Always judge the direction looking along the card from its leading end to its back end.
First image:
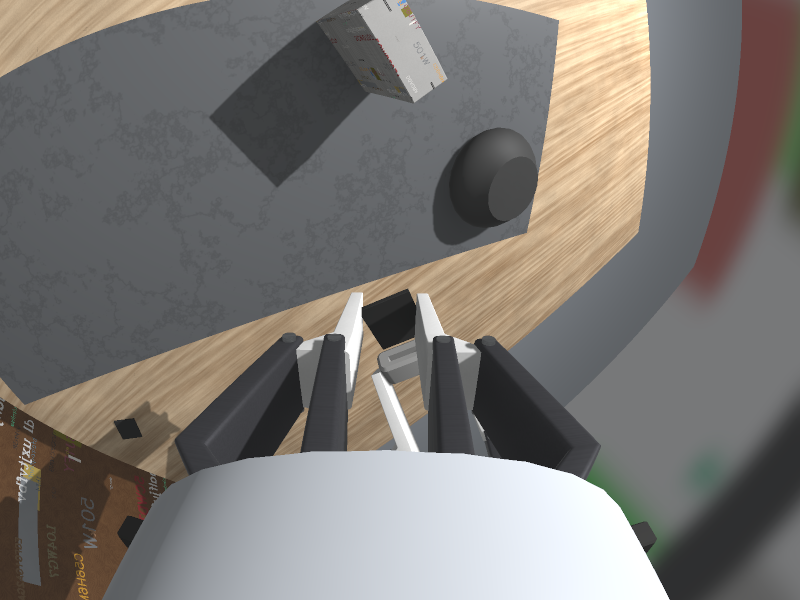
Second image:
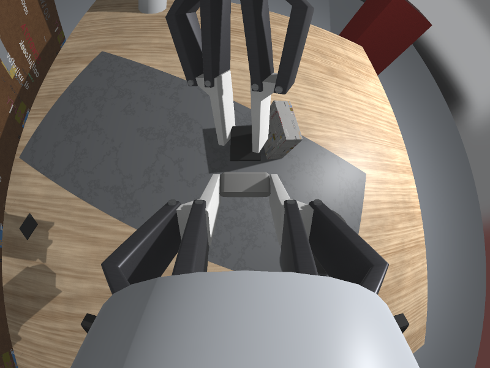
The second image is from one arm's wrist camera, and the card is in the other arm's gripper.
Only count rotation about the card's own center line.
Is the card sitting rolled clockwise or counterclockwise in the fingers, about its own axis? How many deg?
Clockwise, 13.4°
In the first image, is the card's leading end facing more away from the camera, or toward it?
Away
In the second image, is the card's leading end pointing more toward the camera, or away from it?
Toward
